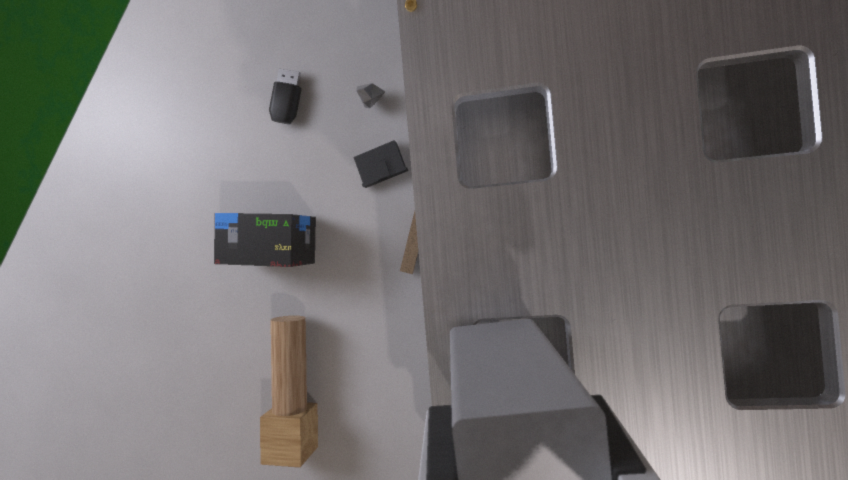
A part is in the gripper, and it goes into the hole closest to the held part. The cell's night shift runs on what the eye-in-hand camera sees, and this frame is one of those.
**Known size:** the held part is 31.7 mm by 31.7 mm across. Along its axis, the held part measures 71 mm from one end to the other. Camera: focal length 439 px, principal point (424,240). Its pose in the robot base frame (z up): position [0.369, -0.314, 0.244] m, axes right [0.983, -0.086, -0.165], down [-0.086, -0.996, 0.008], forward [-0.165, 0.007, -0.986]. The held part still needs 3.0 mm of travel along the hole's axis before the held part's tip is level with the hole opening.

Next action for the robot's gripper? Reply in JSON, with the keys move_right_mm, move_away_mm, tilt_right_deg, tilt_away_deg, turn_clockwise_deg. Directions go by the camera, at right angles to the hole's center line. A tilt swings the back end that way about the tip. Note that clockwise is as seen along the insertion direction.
{"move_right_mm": 9.7, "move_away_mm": 1.7, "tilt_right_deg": -6, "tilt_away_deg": -5, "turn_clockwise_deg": 2}
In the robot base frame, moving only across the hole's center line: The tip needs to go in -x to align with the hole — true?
no
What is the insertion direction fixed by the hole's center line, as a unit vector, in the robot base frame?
[0.00, 0.00, -1.00]
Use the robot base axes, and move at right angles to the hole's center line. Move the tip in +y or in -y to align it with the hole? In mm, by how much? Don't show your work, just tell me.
-y, 1.6 mm
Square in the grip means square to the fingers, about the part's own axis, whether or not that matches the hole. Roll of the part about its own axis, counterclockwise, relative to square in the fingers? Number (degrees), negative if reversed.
2
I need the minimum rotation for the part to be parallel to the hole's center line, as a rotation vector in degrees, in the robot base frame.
[-5, -6, 0]
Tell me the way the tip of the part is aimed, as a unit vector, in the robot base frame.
[-0.11, 0.08, -0.99]
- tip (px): (496,364)
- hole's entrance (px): (523,365)
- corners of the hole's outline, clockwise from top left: (472,321), (567,316), (575,410), (480,412)
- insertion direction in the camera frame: [0.17, -0.01, 0.99]
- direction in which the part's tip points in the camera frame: [0.05, -0.08, 1.00]
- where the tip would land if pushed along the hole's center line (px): (496,362)
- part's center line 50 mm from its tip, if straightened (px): (496,420)
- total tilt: 8°
